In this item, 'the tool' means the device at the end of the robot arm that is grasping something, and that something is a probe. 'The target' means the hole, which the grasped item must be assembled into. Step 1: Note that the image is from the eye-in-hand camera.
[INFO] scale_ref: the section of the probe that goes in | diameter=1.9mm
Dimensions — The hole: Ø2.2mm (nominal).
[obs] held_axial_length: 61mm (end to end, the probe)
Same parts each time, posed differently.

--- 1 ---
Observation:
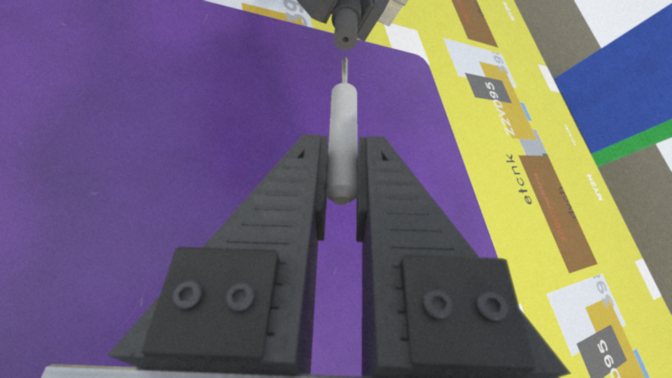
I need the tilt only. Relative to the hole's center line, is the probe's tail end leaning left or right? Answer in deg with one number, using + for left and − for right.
0

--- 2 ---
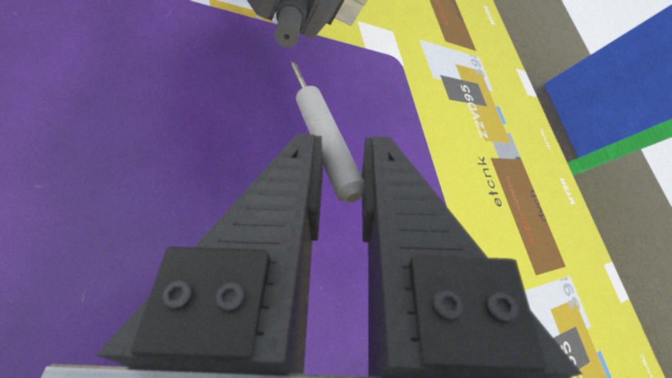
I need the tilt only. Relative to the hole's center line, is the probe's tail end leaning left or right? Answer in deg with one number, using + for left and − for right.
-20

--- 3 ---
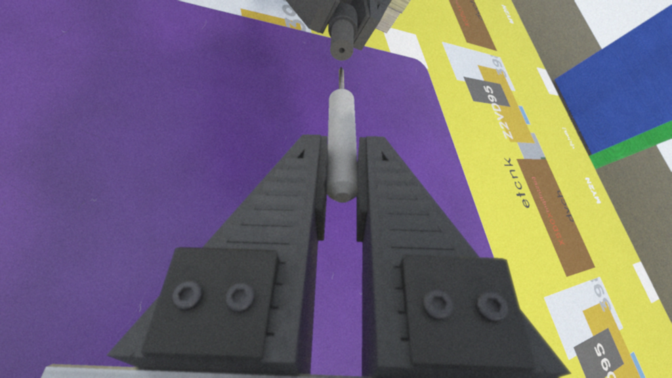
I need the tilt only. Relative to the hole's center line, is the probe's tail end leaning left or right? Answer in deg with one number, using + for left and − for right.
-2
